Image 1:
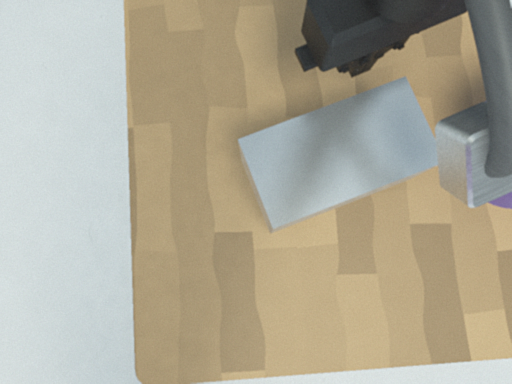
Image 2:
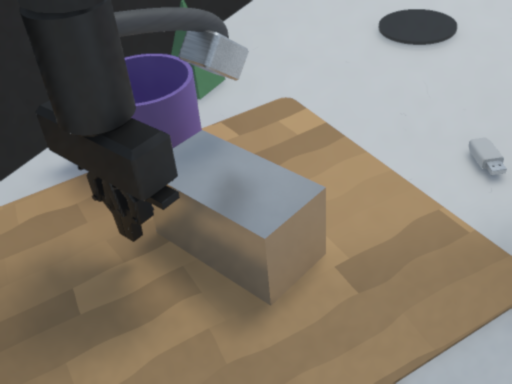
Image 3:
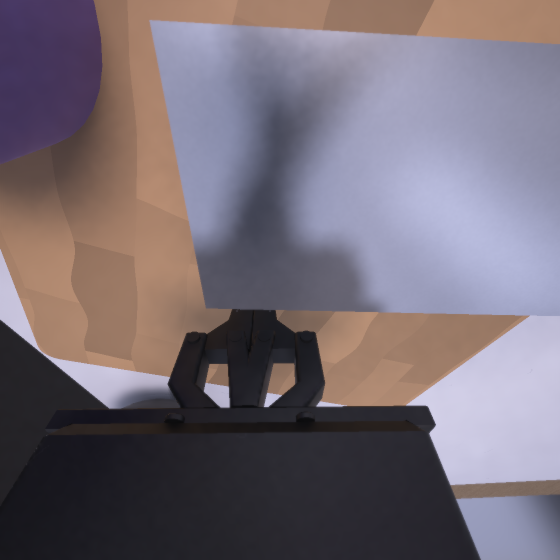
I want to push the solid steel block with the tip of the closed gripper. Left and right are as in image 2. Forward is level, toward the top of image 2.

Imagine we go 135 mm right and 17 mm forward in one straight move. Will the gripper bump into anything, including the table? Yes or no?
Yes
